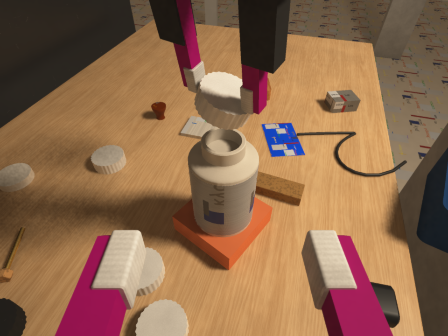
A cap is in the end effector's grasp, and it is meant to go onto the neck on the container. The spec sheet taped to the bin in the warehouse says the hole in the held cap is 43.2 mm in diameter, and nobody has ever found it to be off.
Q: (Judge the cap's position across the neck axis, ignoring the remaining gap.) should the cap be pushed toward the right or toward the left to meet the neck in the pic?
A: toward the right

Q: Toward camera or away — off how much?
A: 2.4 mm toward the camera.

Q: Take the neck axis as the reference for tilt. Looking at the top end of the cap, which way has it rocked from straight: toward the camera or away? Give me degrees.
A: Toward the camera, 10.5°

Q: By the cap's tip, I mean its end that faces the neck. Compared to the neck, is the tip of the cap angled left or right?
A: Left.

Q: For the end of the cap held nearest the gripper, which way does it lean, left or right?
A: right

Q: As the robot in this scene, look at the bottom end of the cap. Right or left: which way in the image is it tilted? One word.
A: left
